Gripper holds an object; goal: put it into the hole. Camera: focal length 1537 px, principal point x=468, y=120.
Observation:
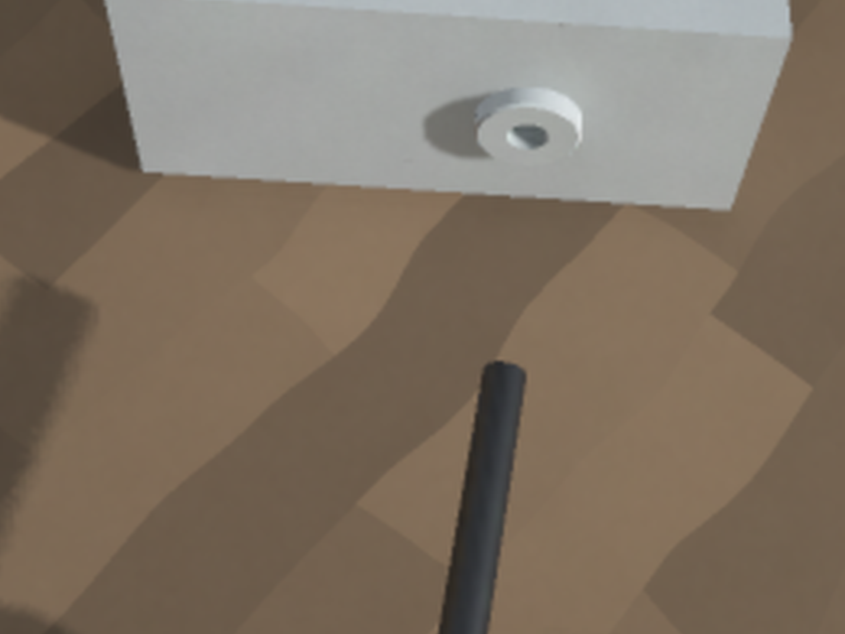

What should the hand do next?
Swing the object's rear end 6.4 degrees to the right, pivoting on its tip. Shift the object 2 mm to the right and 8 mm further from the camera. Then push it straight in.
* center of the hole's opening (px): x=527, y=137
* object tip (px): x=504, y=372
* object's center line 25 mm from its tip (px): x=467, y=602
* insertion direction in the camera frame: [0.04, -0.81, 0.58]
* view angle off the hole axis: 55.2 degrees
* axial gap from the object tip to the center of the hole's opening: 36 mm
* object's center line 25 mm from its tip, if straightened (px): x=496, y=608
